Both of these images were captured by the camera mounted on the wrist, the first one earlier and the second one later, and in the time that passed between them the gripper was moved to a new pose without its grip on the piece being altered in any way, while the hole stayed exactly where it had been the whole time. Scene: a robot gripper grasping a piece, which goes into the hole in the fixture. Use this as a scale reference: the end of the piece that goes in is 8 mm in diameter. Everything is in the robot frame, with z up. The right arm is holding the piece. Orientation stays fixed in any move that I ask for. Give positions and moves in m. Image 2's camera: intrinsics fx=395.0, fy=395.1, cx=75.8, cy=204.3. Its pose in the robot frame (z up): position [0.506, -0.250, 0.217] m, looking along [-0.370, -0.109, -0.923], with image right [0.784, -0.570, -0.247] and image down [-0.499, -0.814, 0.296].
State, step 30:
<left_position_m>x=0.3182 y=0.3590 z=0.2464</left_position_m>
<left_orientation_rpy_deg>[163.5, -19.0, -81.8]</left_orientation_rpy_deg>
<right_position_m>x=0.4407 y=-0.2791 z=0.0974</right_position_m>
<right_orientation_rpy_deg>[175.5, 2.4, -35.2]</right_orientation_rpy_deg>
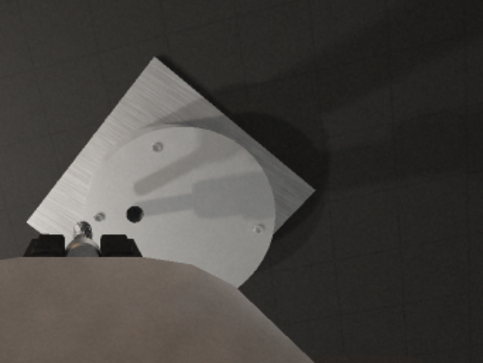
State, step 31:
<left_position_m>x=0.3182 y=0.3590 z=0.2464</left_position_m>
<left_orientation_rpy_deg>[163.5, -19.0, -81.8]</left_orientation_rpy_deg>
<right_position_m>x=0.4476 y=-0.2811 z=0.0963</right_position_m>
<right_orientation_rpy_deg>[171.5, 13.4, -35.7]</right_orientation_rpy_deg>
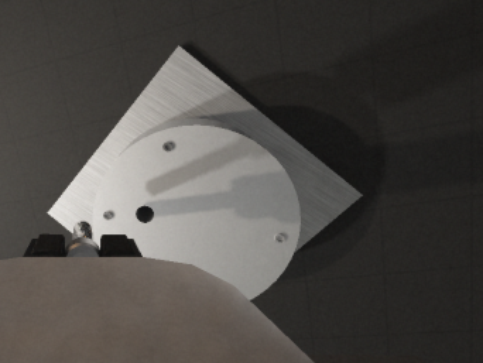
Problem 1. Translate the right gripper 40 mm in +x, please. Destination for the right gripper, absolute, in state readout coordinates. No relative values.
x=0.4876 y=-0.2811 z=0.0963
